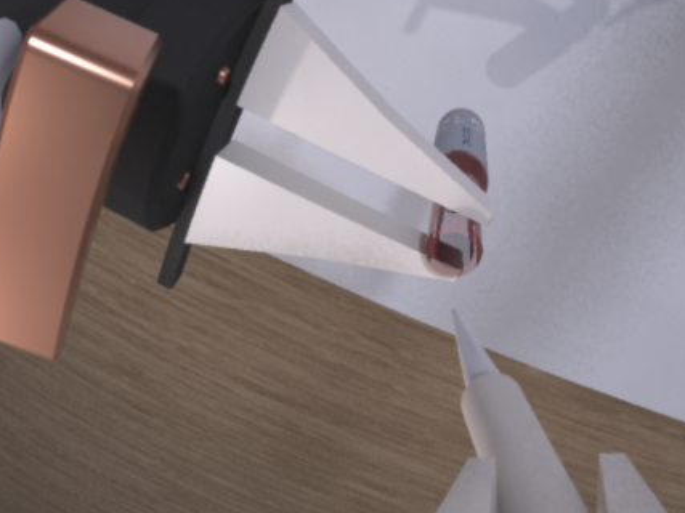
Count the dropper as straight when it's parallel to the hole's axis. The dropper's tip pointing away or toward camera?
away

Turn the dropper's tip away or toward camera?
toward

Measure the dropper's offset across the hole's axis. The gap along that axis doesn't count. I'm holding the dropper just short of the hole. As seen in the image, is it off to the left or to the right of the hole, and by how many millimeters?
To the right, 0.8 mm

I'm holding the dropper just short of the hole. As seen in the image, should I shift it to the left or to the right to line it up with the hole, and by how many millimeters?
To the left, 0.8 mm

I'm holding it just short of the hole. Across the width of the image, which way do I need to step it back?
To the left.

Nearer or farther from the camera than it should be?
farther

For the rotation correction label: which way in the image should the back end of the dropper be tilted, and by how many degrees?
Left, 9°
